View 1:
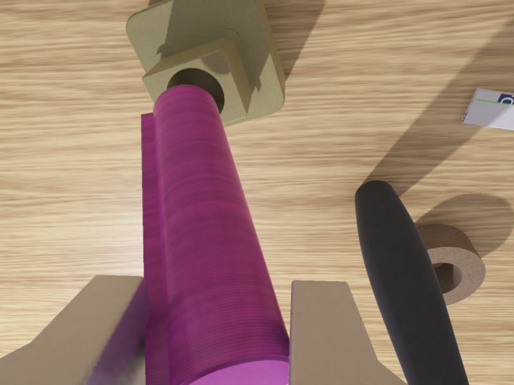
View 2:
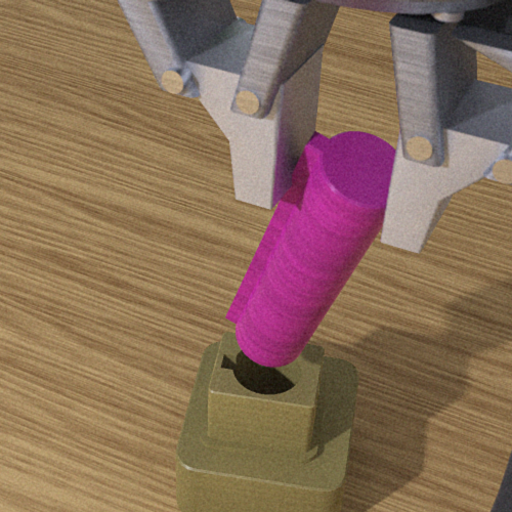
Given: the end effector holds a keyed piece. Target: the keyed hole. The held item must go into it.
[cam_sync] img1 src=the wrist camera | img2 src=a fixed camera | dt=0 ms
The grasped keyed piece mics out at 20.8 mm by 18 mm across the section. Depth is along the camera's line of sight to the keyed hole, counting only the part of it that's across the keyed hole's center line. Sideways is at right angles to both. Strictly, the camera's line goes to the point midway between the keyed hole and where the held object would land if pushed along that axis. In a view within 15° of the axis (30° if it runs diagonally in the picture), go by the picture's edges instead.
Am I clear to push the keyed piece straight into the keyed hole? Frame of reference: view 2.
No. Swing the keyed piece's rear end 12° left and 16° to the far side, pivoting on its tip. Twist it 15° counterclockwise, as seen from its rear end. Then push it straight in.
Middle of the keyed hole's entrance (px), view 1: (195, 97)
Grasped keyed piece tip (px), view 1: (185, 113)
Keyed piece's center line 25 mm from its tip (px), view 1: (196, 169)
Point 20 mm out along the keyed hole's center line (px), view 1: (179, 124)
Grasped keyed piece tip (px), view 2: (269, 335)
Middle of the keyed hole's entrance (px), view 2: (267, 367)
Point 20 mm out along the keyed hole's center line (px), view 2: (271, 313)
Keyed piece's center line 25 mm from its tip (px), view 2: (296, 287)
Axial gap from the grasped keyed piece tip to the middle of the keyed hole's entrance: 1.23 cm
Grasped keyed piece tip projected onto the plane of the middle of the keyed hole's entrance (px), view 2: (267, 367)
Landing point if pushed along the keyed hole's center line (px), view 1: (195, 97)
